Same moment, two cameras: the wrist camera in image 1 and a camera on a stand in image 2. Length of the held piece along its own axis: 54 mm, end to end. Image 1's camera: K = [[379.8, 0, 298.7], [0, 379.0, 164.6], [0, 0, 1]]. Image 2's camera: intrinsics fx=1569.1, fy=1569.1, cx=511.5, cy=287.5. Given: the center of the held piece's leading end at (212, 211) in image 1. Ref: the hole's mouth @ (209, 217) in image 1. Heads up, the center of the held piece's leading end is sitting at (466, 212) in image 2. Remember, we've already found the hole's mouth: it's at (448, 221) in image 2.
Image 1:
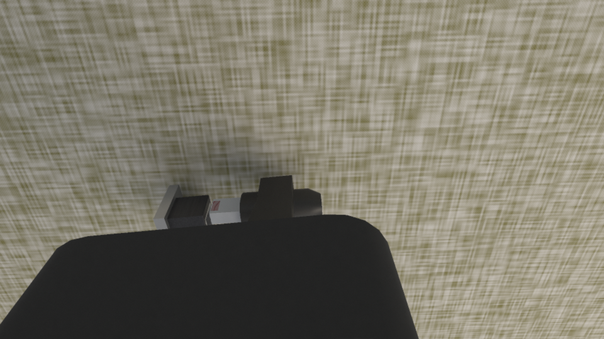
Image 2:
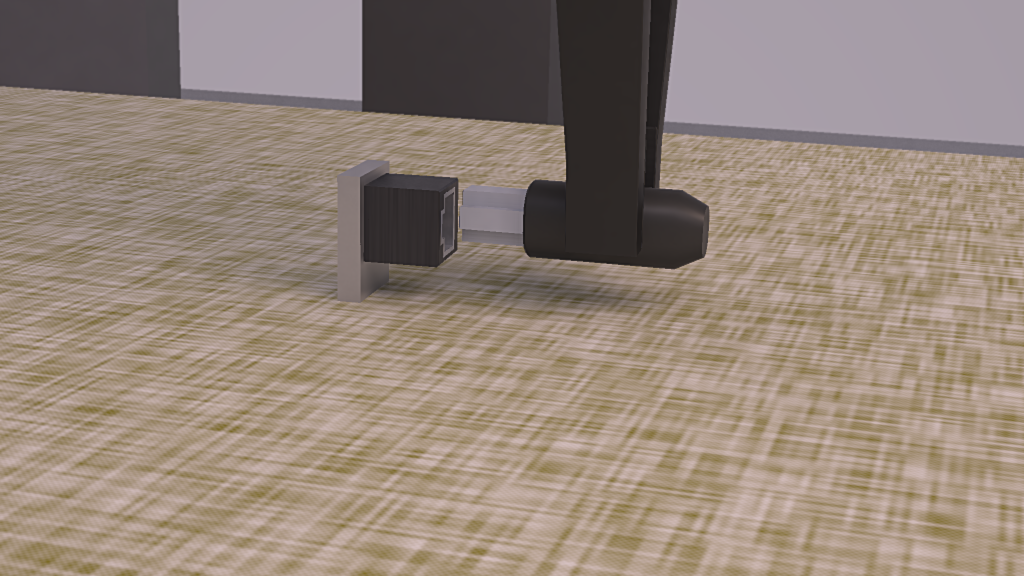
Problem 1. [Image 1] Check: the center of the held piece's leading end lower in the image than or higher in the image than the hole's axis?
higher
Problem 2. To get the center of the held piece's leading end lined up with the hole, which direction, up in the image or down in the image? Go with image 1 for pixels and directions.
down
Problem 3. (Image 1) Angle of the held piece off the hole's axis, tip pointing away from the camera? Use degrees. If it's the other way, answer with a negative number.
-1
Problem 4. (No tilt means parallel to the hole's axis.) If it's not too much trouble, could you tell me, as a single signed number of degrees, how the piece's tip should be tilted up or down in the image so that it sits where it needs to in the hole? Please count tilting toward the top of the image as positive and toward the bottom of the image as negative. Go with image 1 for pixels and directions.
-2°
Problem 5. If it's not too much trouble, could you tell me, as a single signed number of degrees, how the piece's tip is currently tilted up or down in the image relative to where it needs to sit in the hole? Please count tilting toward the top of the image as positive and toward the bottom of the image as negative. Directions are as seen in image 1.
+2°
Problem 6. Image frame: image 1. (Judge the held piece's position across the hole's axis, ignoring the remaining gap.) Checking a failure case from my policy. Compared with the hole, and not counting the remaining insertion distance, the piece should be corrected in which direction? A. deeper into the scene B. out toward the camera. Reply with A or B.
A
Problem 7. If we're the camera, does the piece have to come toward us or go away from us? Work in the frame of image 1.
away from us
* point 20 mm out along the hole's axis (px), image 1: (248, 214)
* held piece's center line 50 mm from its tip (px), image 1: (313, 204)
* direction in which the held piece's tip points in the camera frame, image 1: [-1.00, 0.07, 0.01]
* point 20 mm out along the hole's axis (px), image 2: (536, 228)
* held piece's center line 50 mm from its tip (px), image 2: (687, 230)
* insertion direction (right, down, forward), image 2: [-0.97, -0.08, 0.21]
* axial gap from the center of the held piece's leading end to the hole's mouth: 2.7 mm
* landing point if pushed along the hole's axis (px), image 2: (454, 212)
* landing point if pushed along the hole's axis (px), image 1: (206, 211)
